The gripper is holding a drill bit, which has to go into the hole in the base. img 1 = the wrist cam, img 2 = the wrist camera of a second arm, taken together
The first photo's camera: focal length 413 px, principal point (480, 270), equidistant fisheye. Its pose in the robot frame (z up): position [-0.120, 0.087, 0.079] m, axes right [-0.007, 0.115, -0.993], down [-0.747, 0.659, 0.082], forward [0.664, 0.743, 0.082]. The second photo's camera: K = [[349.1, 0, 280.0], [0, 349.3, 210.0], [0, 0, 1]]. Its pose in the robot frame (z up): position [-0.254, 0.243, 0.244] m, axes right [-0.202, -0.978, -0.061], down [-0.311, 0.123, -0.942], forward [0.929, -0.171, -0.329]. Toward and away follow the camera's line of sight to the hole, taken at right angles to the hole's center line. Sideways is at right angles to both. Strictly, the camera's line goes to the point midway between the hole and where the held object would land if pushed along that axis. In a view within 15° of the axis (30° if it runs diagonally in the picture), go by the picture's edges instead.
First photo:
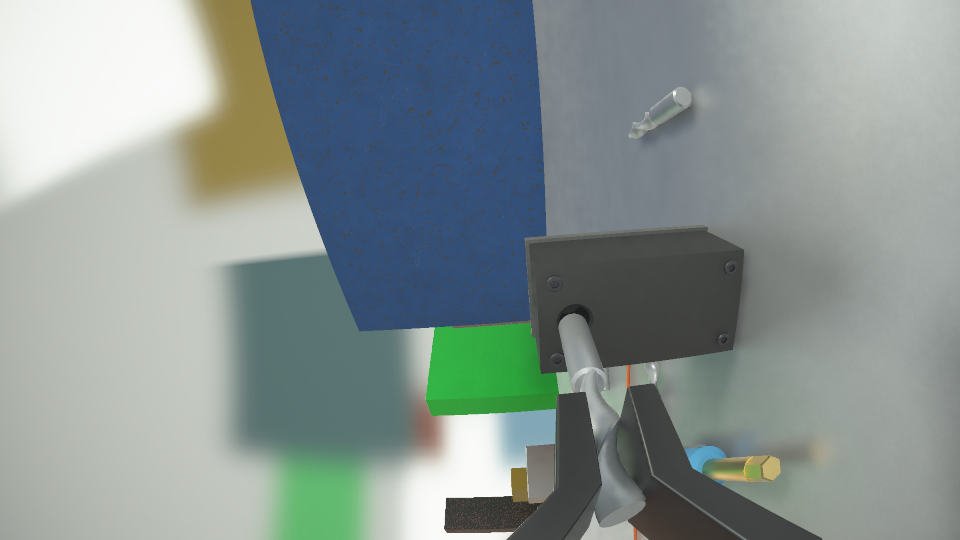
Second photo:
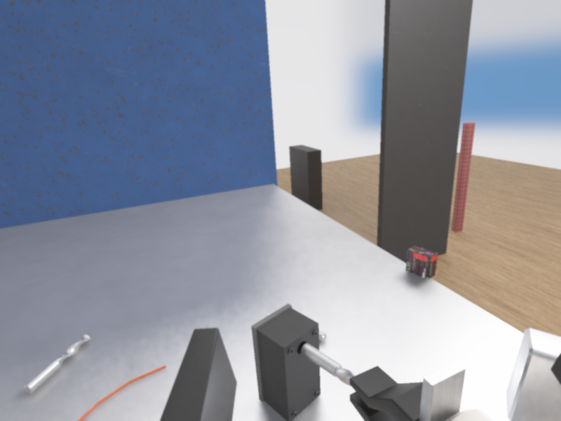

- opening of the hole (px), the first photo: (575, 321)
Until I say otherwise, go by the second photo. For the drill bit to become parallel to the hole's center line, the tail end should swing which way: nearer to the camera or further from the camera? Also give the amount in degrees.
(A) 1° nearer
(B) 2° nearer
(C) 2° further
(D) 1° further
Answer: C
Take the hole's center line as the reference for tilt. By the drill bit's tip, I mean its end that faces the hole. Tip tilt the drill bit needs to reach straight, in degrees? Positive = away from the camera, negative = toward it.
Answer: -2°
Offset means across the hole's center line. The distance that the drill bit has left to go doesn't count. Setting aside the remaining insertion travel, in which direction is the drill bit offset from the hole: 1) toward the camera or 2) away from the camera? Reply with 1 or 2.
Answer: 1
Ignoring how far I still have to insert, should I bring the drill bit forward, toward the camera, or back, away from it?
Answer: I should bring it back.
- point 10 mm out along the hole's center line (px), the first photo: (580, 335)
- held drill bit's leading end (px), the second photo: (304, 348)
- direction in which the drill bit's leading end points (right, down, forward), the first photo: [0.07, -0.32, 0.95]
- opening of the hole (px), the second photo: (302, 348)
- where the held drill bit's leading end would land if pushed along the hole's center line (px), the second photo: (302, 347)
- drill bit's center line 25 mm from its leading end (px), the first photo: (584, 368)
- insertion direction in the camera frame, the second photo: [-0.68, -0.20, 0.70]
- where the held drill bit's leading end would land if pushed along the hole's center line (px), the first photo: (571, 322)
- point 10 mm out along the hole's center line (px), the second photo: (312, 354)
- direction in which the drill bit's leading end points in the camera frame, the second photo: [-0.66, -0.19, 0.72]
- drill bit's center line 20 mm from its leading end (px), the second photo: (325, 362)
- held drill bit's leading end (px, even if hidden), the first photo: (572, 325)
